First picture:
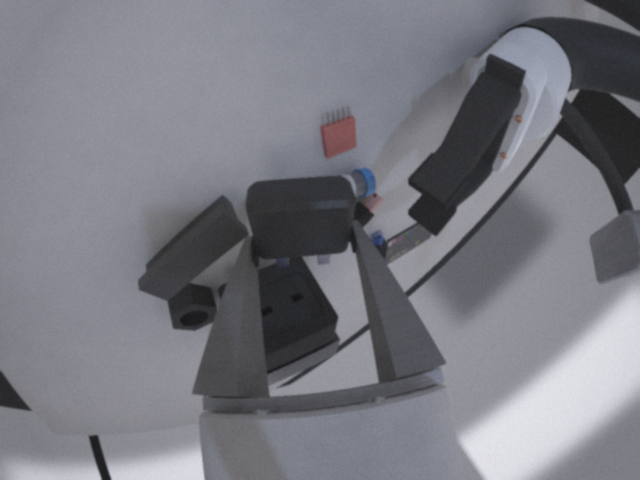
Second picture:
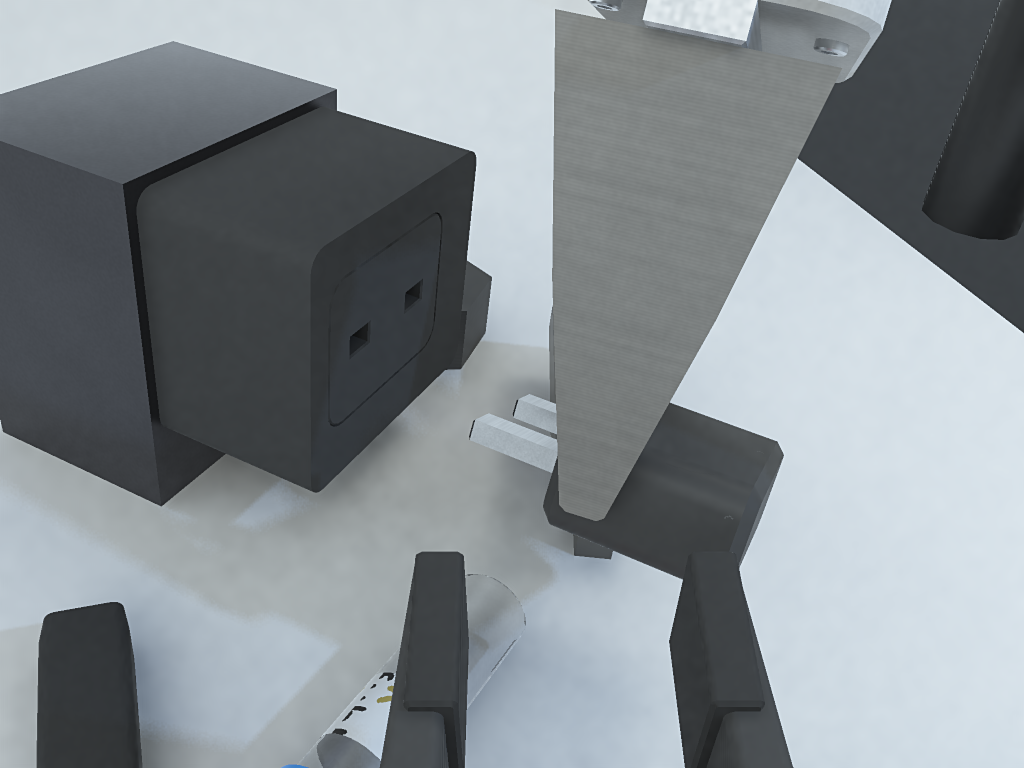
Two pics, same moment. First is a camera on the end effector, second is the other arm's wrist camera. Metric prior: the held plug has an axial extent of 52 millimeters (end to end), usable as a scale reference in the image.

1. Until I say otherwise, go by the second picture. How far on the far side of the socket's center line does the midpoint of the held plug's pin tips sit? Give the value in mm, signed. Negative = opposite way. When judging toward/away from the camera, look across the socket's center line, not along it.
-13.4
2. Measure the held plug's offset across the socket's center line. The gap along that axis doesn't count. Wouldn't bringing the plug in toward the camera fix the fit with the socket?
No
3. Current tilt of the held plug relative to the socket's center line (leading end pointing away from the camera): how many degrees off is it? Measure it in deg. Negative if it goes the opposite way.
0
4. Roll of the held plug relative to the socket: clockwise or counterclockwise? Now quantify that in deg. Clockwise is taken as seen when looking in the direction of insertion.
21° clockwise
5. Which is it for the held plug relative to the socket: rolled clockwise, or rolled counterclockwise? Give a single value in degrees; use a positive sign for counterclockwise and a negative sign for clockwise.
-21
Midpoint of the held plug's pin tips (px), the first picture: x=303, y=263
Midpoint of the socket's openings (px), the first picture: x=281, y=304
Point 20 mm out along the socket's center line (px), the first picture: x=278, y=289
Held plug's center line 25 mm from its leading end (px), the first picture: x=301, y=233
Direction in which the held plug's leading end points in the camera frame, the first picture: [-0.02, 0.63, 0.78]
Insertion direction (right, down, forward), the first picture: [-0.02, 0.63, 0.78]
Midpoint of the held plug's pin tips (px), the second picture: x=499, y=414
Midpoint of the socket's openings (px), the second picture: x=387, y=317
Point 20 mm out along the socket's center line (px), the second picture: x=469, y=347
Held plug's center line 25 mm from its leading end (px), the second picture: x=619, y=461
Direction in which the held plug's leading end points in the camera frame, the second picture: [-0.90, -0.33, 0.29]
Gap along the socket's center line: 35.4 mm
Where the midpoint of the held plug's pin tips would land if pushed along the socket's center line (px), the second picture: x=343, y=354
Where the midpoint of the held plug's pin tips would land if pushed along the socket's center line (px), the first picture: x=304, y=293
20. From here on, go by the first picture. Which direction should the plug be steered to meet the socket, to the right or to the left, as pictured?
It should be steered to the left.
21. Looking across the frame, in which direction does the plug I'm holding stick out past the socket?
To the right.
